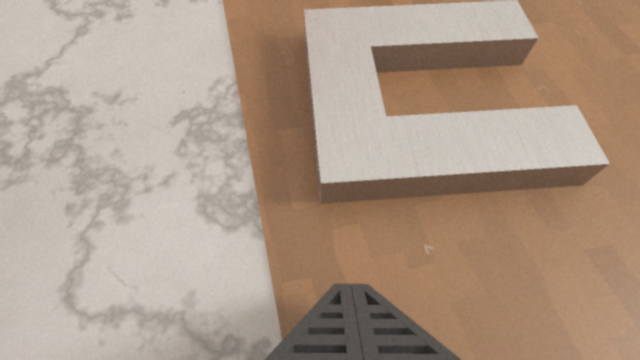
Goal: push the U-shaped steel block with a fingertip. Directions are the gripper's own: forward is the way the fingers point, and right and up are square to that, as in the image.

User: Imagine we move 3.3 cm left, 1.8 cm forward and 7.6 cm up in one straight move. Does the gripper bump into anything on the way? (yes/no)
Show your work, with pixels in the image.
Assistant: Path of the gripper's tip: [350, 305] to [240, 41]
Height above the table: 1.1 cm to 5.5 cm
Nothing is in the way.
Answer: no
